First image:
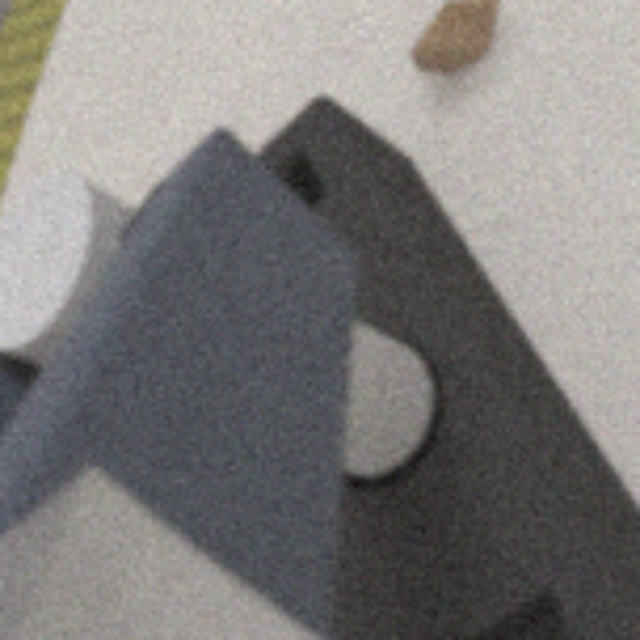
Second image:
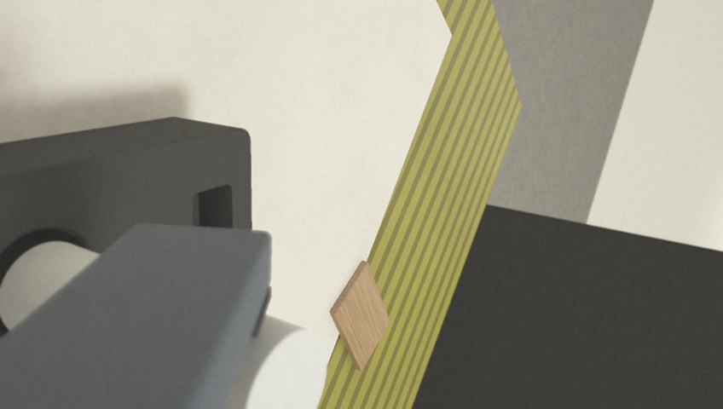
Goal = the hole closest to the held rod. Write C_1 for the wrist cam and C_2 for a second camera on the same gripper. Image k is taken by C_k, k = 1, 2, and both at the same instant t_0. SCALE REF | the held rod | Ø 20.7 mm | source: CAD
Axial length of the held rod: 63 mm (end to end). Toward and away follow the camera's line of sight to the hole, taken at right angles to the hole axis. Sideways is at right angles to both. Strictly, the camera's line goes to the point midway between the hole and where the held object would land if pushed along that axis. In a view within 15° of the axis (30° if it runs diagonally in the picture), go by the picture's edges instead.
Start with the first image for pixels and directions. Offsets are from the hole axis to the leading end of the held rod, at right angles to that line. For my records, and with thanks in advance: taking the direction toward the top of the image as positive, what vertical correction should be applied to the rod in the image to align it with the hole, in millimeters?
-0.7 mm
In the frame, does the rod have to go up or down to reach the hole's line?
It has to go down in the frame.
